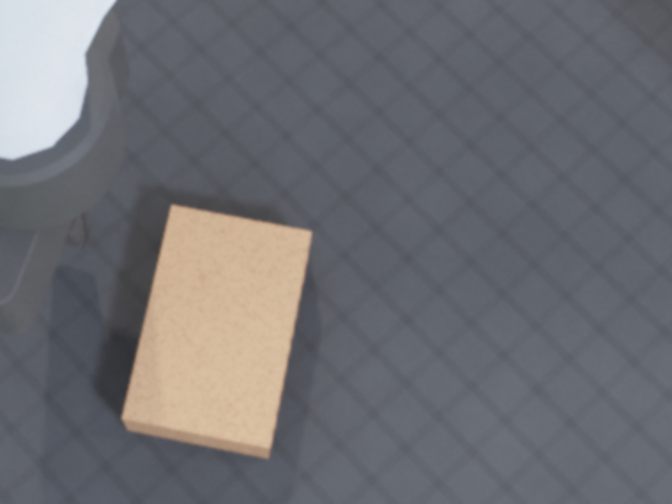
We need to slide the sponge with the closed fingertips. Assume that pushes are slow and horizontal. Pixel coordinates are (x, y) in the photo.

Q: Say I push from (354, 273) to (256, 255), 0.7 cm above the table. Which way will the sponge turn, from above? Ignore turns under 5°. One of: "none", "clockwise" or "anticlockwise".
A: anticlockwise
